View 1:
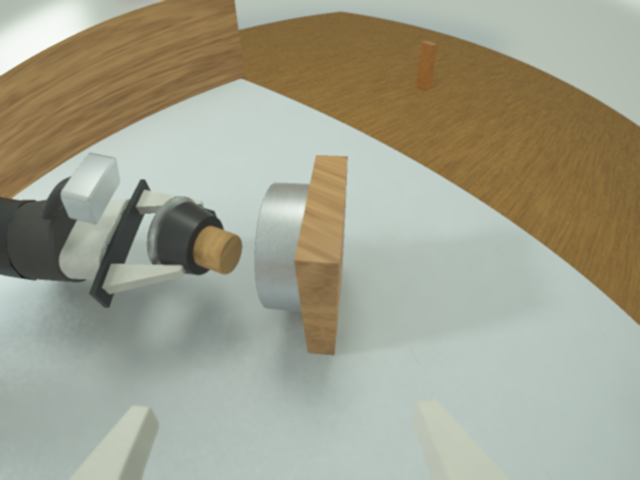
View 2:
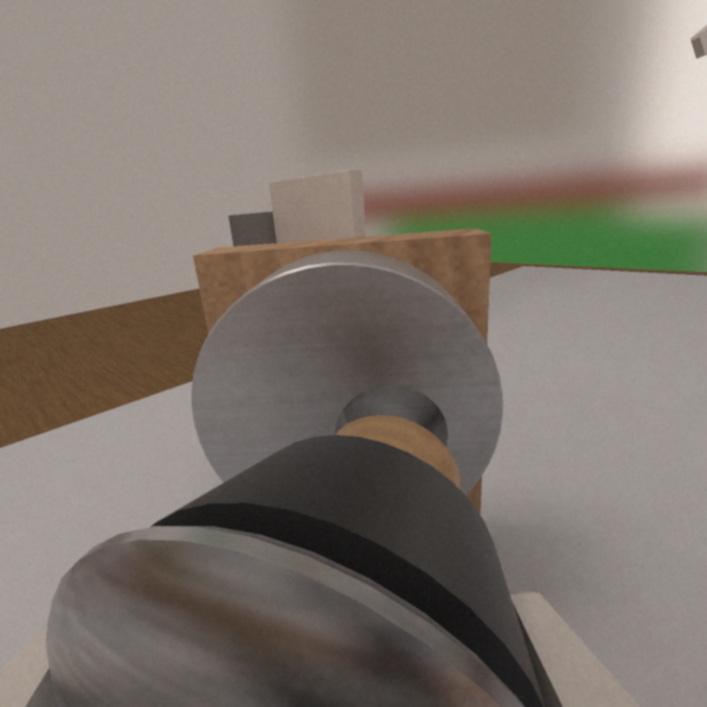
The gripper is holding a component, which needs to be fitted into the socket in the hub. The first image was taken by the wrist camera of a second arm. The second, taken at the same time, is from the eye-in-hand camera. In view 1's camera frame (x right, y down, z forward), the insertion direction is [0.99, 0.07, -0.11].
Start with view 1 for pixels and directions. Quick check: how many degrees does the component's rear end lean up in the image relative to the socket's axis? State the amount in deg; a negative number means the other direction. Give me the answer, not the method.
12.8
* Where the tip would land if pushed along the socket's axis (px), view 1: [268, 258]
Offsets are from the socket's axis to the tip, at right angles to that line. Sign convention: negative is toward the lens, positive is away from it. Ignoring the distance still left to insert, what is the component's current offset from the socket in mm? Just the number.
-5.3
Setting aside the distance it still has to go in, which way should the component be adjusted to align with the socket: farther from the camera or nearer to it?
Farther
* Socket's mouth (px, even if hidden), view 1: [270, 265]
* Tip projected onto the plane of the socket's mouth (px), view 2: [387, 414]
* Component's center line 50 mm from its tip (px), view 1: [176, 234]
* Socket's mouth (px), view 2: [390, 436]
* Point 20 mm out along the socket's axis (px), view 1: [241, 262]
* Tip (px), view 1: [231, 255]
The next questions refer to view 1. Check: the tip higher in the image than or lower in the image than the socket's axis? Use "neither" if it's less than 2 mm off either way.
Higher
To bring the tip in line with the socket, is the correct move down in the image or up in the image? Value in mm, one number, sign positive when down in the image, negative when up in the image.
4.5
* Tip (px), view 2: [391, 472]
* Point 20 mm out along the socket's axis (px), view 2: [394, 484]
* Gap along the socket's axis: 25.4 mm
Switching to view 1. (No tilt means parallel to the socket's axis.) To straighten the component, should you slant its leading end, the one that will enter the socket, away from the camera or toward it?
away
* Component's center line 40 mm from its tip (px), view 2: [315, 665]
